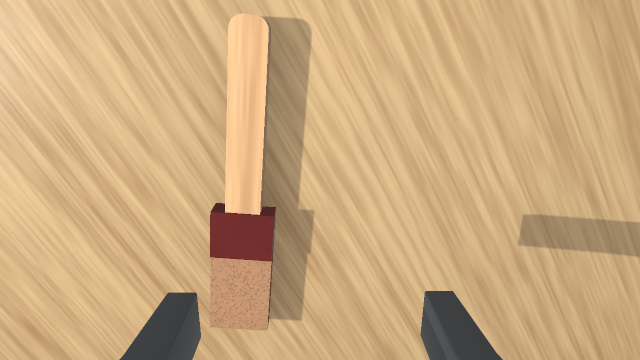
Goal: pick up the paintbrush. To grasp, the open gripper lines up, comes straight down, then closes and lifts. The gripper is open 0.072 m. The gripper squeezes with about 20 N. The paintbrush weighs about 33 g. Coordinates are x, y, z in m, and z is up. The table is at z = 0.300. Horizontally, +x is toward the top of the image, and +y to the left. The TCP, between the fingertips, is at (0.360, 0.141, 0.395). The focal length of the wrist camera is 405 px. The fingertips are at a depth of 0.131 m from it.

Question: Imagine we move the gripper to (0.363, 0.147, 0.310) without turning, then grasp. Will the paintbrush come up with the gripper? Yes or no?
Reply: No

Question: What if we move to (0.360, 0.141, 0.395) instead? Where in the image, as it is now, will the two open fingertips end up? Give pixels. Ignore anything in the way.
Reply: (200, 315) and (423, 314)

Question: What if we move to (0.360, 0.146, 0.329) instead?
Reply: (226, 229) and (378, 229)

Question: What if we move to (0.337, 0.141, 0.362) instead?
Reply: (224, 313) and (397, 312)

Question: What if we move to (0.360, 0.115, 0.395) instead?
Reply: (280, 314) and (502, 313)

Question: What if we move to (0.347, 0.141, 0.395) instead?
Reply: (202, 347) and (419, 345)

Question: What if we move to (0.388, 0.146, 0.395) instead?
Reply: (174, 235) and (414, 234)

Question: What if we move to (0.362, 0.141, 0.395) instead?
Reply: (197, 310) and (423, 308)
